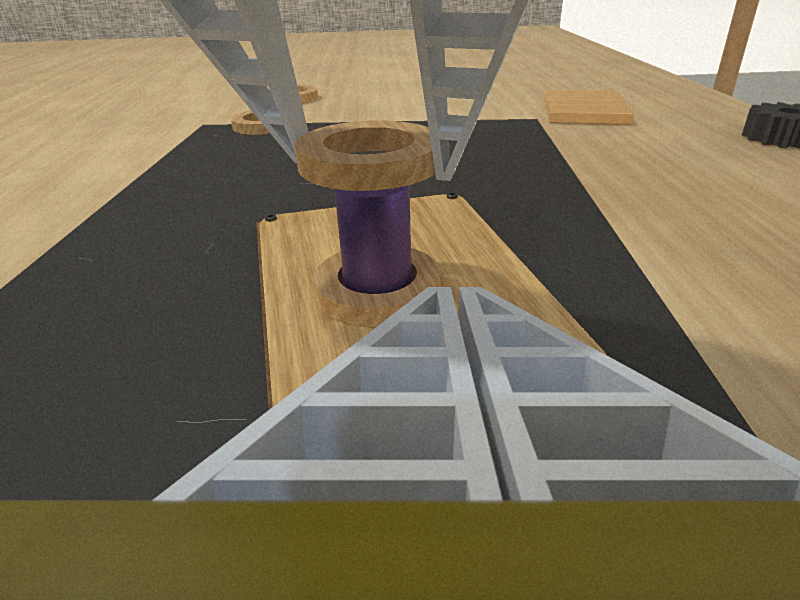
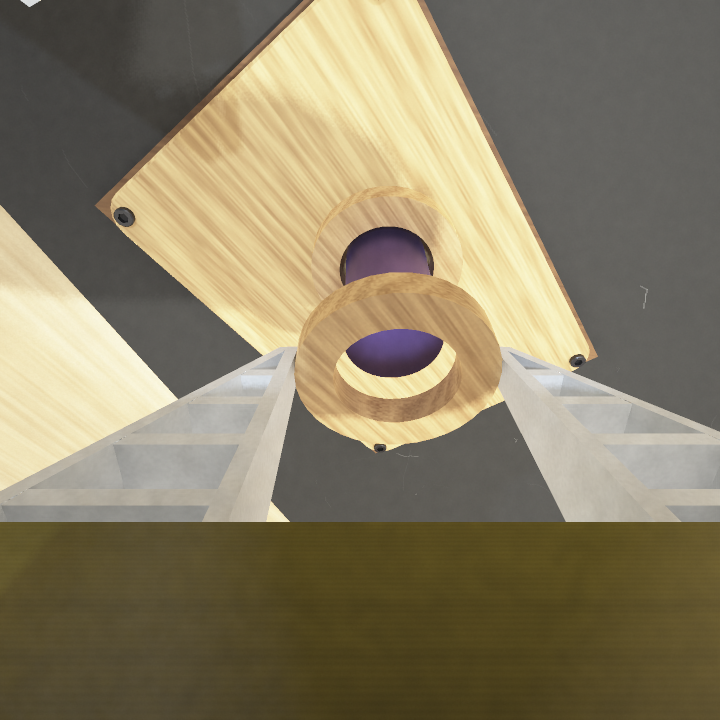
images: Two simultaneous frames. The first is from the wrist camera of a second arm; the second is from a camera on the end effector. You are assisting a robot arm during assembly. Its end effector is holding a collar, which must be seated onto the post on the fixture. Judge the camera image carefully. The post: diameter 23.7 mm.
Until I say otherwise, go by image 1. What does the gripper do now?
It's lined up and straight, so push it straight on.
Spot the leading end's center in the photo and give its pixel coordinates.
[370, 164]
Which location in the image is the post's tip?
[371, 182]
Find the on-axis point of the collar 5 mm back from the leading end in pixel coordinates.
[369, 148]
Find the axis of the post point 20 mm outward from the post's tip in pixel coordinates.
[367, 117]
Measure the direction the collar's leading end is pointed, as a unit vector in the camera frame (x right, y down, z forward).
[0.02, 0.84, 0.54]
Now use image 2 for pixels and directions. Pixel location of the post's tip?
[393, 341]
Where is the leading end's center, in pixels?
[395, 356]
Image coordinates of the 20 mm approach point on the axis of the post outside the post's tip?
[399, 403]
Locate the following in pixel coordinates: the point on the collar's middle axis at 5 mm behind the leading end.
[396, 371]
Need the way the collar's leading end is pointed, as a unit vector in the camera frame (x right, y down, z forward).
[0.00, -0.66, 0.75]
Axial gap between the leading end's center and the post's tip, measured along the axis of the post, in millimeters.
6 mm
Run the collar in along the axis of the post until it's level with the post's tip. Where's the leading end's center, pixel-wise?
[393, 340]
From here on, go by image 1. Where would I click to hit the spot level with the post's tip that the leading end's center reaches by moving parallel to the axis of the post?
[371, 183]
